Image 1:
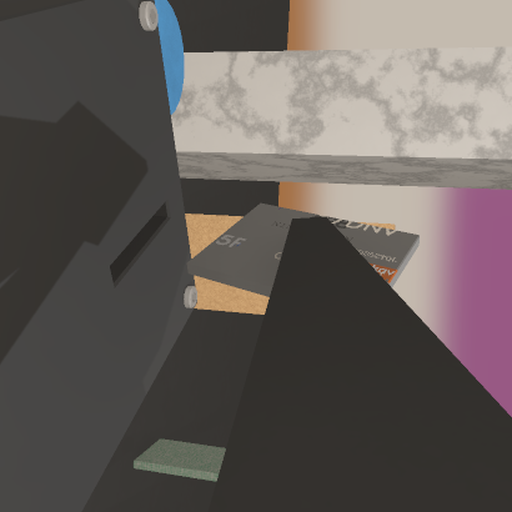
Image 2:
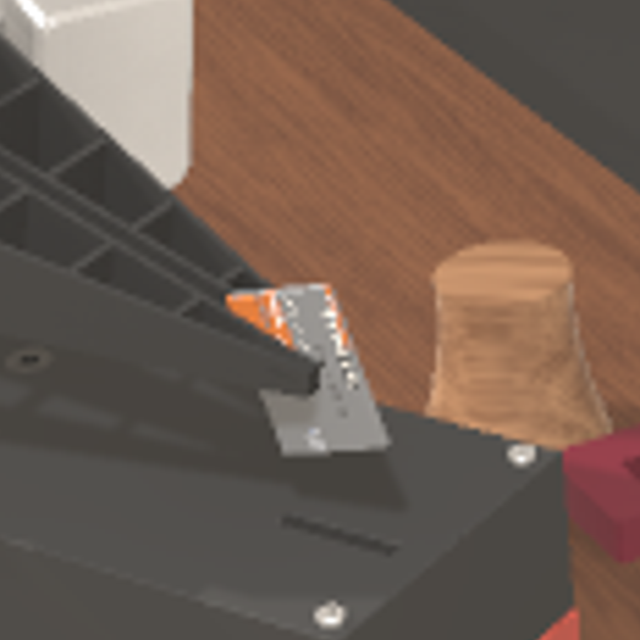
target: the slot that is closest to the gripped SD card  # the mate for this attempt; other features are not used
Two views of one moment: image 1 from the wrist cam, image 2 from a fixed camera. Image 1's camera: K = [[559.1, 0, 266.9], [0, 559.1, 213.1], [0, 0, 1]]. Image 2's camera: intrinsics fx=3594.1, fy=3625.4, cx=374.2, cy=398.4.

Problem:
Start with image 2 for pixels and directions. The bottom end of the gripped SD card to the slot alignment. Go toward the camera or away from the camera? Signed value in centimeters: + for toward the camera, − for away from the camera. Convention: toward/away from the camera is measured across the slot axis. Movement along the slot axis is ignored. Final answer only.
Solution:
0.15
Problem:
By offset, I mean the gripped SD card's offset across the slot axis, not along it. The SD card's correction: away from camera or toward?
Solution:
Toward the camera.
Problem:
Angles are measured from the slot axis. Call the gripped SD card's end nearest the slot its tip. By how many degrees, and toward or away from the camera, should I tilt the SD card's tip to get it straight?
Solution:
11 degrees, away from the camera.
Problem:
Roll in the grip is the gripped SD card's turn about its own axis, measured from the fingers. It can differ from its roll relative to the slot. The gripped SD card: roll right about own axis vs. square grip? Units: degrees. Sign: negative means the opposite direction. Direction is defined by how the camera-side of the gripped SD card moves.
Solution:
0
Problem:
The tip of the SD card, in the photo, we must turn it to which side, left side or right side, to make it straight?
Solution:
left
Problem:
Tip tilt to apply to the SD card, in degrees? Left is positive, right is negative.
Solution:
+14°
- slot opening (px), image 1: (143, 239)
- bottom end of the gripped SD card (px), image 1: (226, 235)
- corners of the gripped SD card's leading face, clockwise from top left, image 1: (185, 262), (259, 202), (260, 212), (187, 273)
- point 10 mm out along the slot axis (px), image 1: (193, 242)
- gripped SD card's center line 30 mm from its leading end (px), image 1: (384, 273)
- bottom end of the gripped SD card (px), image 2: (336, 449)
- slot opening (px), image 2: (339, 533)
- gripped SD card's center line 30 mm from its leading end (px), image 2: (280, 300)
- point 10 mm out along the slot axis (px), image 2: (334, 486)
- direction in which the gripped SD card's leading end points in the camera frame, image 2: [0.33, 0.89, 0.30]
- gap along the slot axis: 1.67 cm
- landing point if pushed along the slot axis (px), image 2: (345, 528)
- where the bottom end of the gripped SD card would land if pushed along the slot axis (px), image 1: (142, 230)
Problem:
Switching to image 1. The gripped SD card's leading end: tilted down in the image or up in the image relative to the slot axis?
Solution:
up
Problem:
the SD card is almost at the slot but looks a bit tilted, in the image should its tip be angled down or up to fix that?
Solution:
its tip should be angled down.
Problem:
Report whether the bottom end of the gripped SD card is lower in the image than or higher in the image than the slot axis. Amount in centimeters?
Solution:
higher, 0.17 cm
